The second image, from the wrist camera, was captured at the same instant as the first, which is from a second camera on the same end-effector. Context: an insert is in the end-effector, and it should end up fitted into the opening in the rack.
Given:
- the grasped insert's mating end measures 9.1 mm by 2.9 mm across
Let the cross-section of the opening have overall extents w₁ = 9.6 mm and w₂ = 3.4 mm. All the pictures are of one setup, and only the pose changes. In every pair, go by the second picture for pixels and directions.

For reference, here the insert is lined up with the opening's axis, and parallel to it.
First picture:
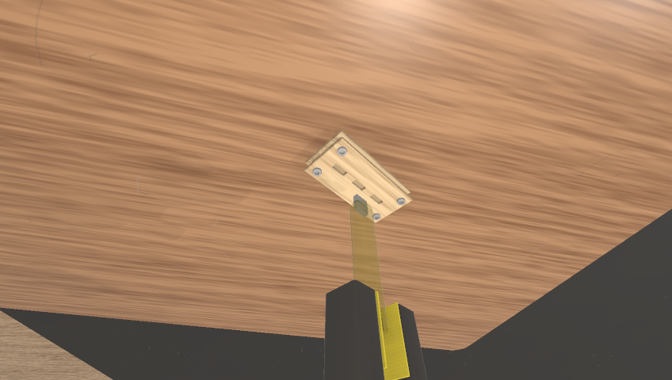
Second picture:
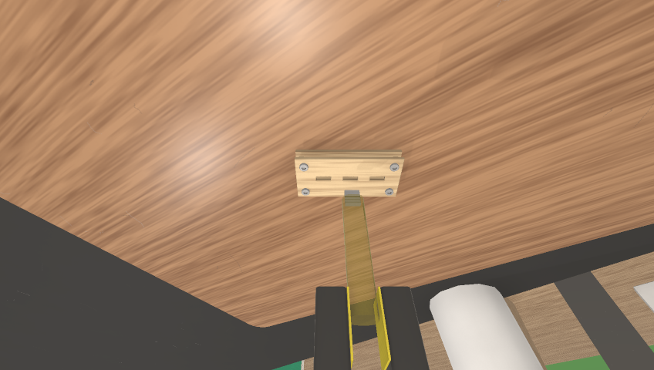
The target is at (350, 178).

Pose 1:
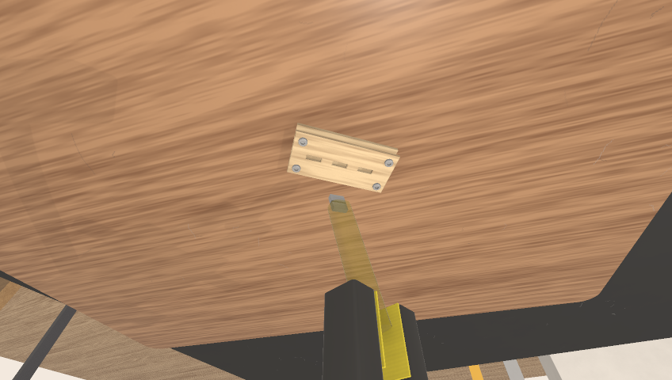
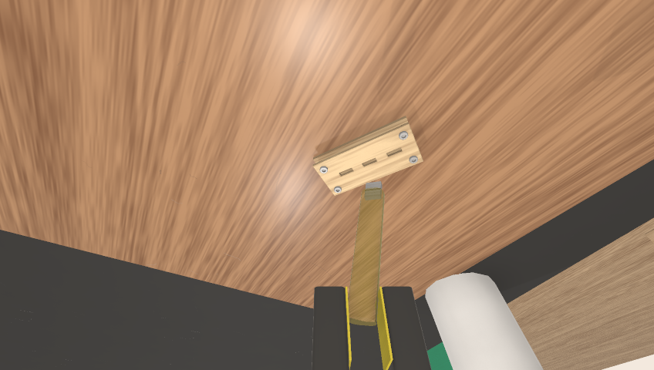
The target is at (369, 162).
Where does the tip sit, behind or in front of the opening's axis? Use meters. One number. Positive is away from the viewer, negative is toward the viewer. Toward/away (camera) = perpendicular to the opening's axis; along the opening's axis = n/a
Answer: -0.0044

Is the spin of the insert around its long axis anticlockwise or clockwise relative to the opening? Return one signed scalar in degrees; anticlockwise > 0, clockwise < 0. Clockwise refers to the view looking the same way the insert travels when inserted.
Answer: -8

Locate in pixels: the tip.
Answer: (374, 183)

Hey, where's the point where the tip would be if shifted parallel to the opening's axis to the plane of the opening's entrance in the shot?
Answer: (369, 157)

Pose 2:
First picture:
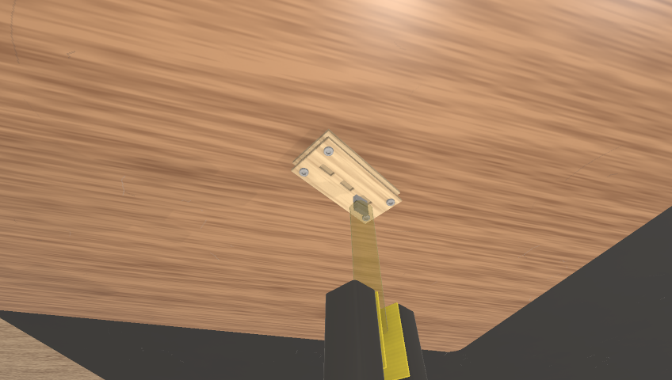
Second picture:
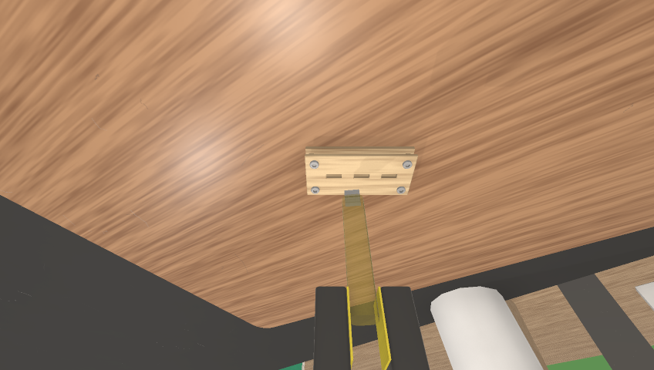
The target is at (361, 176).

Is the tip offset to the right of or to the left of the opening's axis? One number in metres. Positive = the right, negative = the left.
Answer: -0.0072

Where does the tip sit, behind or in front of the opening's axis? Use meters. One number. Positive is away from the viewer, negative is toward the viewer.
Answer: +0.0029

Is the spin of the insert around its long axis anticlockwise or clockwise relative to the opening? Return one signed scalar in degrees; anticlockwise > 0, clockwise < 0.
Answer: +6

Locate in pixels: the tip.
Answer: (351, 191)

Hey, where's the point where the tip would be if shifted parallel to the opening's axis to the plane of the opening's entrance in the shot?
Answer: (350, 181)

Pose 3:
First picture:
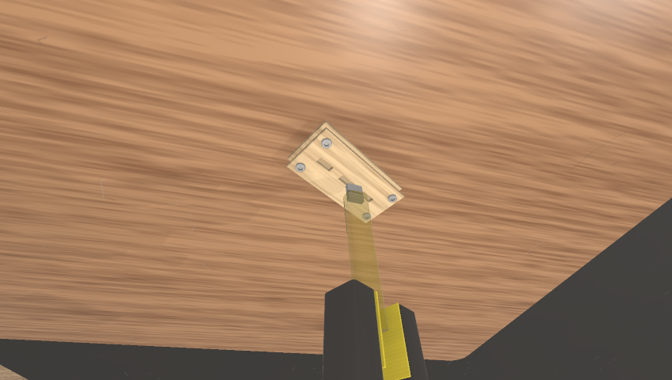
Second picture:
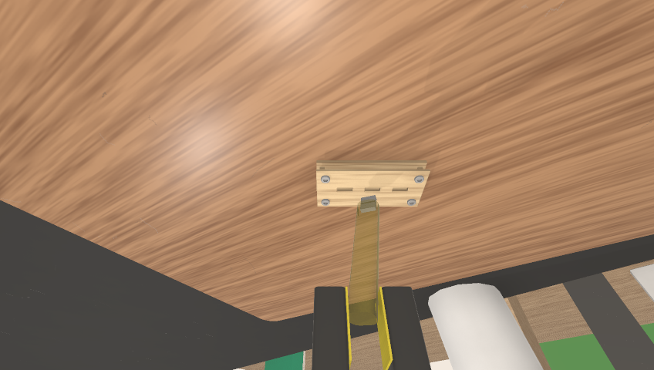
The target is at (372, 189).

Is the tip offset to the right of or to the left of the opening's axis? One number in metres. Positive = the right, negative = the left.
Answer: -0.0031

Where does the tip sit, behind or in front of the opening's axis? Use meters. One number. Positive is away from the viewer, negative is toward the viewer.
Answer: +0.0023

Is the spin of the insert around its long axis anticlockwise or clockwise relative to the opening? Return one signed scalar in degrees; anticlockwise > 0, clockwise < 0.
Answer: +22

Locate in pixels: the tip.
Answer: (368, 198)

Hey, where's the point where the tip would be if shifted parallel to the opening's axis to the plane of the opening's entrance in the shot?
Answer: (368, 193)

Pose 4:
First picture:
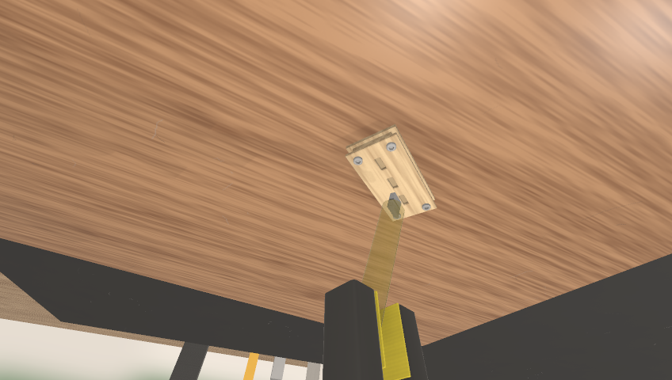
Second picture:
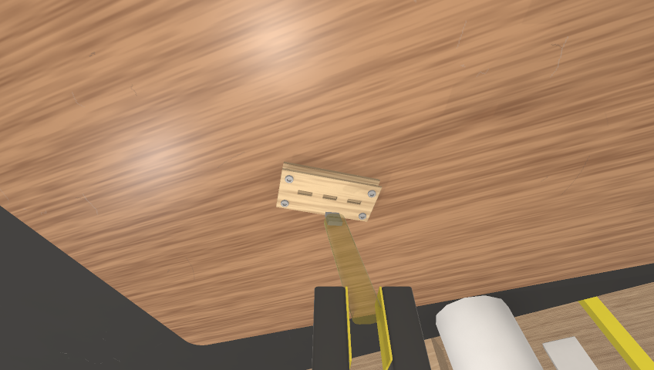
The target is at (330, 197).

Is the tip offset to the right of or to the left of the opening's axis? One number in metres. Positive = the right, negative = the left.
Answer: +0.0007

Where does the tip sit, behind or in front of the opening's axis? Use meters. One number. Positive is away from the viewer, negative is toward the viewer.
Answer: +0.0020

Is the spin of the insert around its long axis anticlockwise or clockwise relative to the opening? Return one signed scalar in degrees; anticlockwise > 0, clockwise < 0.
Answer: +1

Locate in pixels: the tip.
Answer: (331, 214)

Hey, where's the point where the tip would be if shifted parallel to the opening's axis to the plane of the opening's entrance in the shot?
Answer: (331, 200)

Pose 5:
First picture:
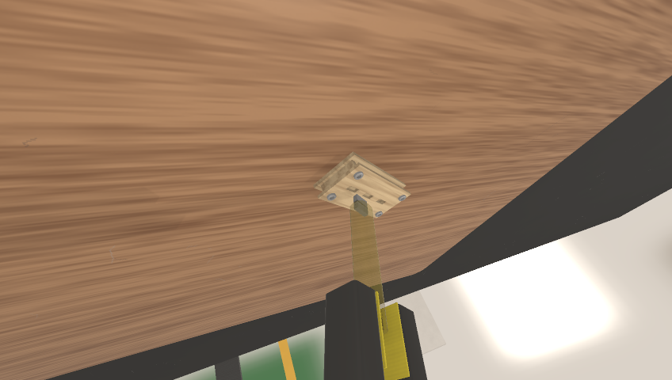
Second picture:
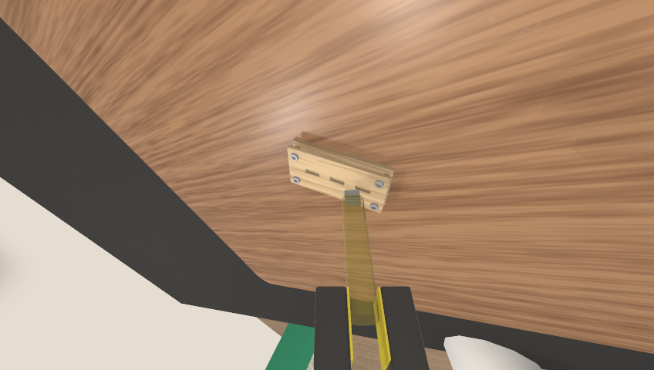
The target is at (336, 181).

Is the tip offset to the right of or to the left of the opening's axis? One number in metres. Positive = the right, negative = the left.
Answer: +0.0111

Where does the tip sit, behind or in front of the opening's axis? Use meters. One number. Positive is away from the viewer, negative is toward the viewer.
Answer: -0.0037

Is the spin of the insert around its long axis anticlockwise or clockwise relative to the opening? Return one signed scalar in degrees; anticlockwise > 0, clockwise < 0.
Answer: +2

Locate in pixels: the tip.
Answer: (351, 191)

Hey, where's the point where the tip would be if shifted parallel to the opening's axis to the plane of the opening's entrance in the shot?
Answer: (354, 186)
